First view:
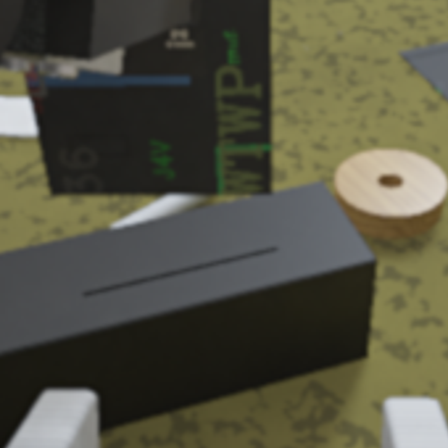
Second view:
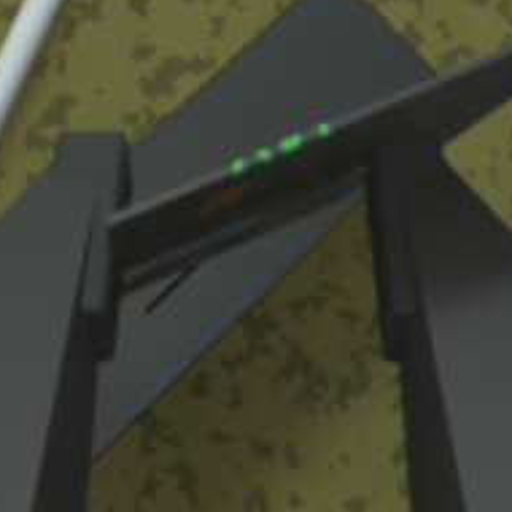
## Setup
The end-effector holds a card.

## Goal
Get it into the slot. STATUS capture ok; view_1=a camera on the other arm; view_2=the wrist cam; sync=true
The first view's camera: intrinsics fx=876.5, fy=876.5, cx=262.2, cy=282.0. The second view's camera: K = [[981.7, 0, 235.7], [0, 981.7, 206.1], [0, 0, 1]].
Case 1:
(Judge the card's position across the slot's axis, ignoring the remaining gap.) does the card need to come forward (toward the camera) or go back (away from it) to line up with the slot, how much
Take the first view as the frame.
back, 6 mm

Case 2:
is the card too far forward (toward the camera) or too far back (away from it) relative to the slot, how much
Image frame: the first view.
too far forward, 6 mm

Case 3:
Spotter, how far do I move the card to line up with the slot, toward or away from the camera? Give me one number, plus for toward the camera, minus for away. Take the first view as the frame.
-6 mm

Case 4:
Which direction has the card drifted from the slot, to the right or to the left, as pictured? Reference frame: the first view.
It has drifted to the left.

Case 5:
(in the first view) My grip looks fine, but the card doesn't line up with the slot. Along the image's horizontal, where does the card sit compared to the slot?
To the left of it.

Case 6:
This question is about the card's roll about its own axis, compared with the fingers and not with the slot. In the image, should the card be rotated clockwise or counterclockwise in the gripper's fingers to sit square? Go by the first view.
clockwise

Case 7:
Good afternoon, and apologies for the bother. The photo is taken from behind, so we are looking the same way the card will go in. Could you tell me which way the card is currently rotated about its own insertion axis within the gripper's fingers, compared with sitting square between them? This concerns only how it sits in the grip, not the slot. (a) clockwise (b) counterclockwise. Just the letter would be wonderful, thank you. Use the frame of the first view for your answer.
b

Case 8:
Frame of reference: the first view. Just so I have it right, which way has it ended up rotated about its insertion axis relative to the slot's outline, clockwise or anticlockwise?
Clockwise

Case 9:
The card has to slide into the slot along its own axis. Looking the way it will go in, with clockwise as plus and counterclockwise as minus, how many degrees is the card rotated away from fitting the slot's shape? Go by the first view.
+20°

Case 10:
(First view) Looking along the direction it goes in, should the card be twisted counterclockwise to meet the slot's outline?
Yes.
